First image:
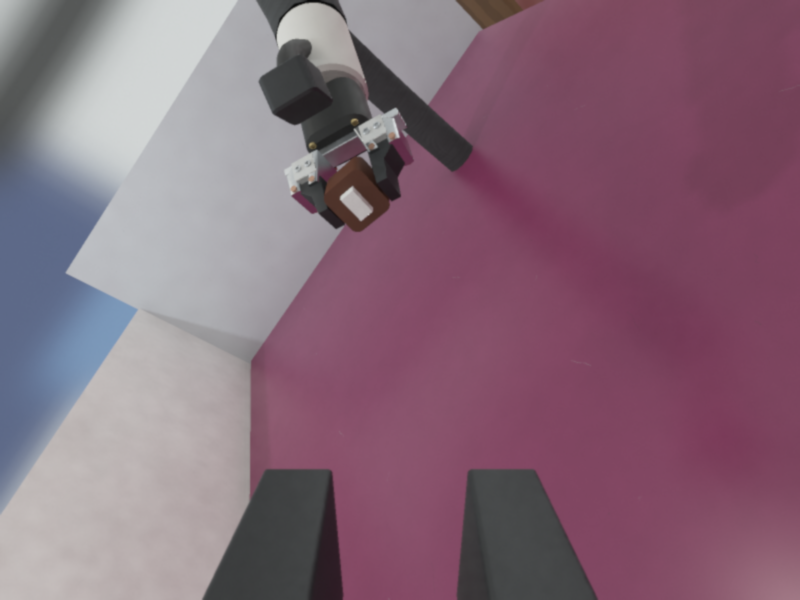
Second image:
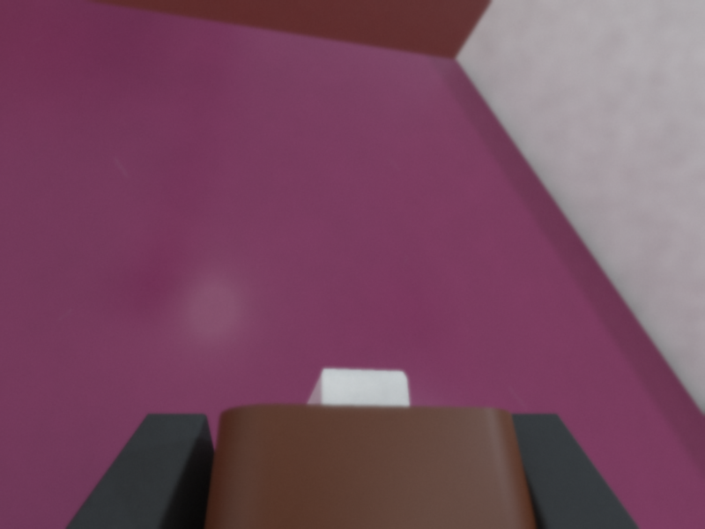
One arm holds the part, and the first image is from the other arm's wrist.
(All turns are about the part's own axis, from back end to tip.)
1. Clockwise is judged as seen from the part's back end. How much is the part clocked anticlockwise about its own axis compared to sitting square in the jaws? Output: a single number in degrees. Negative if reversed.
-12
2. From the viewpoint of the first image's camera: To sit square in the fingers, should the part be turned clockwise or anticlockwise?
clockwise
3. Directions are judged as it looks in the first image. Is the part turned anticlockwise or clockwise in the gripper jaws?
anticlockwise
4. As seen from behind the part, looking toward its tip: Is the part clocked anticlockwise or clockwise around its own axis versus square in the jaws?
clockwise
